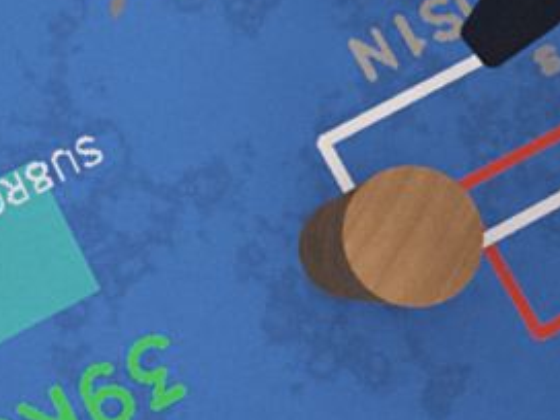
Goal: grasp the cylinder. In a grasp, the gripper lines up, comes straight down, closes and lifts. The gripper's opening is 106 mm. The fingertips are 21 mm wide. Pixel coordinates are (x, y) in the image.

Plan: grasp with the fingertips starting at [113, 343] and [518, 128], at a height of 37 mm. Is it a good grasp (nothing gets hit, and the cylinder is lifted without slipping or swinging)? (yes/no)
yes
